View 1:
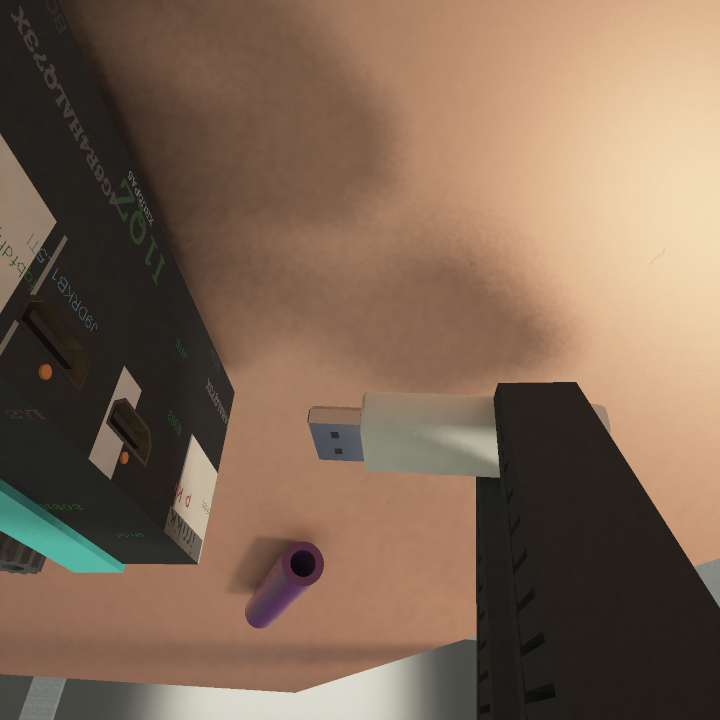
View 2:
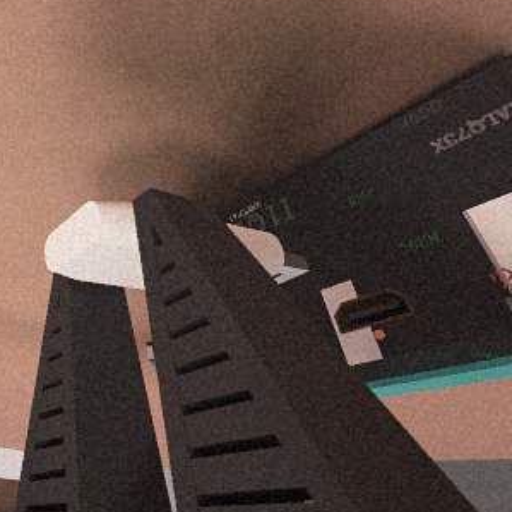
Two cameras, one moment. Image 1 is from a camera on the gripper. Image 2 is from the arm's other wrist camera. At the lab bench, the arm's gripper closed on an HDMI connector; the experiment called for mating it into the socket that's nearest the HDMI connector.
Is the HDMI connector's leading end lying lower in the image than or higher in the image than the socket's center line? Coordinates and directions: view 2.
higher
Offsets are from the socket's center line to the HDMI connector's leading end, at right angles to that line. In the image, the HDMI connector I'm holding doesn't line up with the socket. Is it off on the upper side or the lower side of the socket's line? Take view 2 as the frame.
upper
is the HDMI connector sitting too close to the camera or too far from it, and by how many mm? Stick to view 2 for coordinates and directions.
too close to the camera, 2 mm
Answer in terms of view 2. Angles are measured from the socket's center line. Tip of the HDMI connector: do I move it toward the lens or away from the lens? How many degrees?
Toward the lens, 2°
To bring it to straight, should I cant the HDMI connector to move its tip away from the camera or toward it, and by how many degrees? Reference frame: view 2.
Tip toward the camera, 2°
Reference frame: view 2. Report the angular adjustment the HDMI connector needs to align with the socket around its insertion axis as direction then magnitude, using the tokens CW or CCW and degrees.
CW 2
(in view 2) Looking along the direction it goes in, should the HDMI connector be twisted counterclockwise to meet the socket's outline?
No.
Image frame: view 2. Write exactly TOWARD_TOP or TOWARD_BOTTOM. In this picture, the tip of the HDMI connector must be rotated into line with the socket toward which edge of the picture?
TOWARD_BOTTOM
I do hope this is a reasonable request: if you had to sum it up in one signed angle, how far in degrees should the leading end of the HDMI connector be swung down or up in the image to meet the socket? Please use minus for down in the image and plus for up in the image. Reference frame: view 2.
-3°
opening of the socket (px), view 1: (132, 430)
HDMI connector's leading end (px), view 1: (314, 430)
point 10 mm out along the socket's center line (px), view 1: (188, 429)
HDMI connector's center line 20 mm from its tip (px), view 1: (427, 435)
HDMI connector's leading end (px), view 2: (274, 273)
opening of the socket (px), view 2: (369, 310)
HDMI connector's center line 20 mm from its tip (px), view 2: (197, 260)
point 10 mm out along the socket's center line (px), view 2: (338, 302)
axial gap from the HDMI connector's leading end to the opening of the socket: 32 mm
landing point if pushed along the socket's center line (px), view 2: (381, 300)
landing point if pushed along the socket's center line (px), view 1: (141, 432)
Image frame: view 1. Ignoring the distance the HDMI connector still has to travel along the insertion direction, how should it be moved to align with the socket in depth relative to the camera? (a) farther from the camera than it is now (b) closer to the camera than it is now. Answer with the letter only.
b
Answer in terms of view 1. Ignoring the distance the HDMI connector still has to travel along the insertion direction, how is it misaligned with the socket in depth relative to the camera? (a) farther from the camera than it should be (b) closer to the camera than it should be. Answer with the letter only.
a
